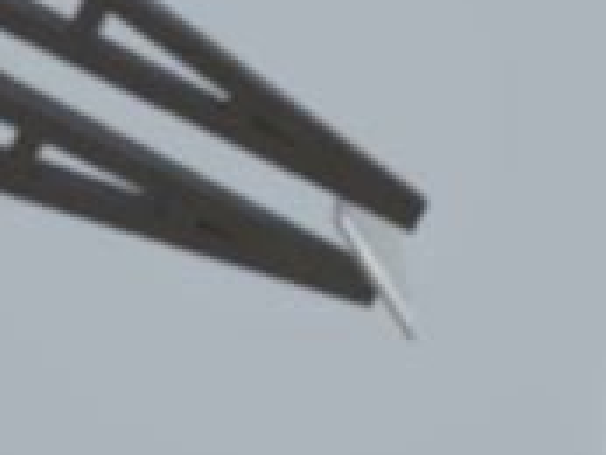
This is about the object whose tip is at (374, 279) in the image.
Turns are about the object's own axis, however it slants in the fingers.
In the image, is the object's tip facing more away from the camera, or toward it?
toward

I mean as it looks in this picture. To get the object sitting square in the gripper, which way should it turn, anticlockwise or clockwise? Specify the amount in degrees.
anticlockwise, 30 degrees

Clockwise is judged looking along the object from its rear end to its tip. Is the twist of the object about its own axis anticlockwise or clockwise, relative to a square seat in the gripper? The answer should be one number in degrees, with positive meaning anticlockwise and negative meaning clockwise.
30

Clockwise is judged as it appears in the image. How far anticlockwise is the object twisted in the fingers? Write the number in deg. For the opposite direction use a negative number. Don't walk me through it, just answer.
-30

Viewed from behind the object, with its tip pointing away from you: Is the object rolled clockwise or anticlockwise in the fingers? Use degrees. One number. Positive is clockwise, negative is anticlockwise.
-30
